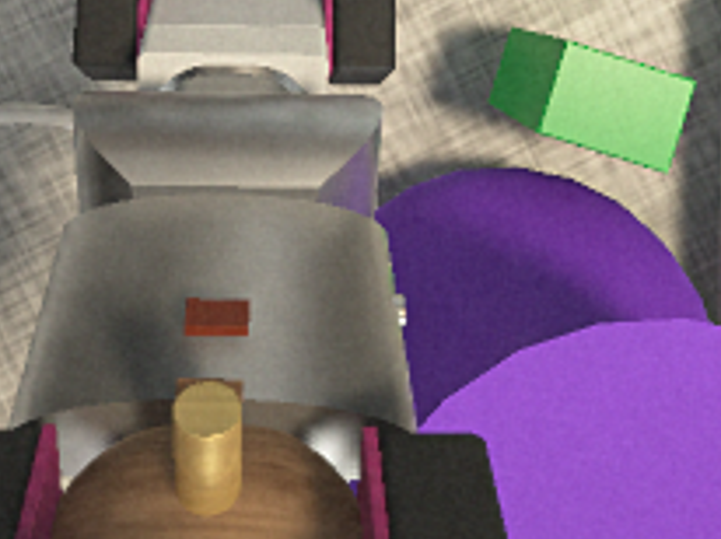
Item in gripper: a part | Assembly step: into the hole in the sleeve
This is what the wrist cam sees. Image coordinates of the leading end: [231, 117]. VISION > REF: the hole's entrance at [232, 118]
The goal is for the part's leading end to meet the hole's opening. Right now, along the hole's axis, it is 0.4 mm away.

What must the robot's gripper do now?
It's lined up and straight, so guide it straight in.

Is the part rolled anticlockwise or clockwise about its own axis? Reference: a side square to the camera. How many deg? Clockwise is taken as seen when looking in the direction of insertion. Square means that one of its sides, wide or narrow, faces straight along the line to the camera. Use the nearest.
2° anticlockwise
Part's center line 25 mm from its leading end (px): [225, 219]
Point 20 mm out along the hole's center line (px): [228, 198]
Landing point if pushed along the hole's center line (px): [231, 115]
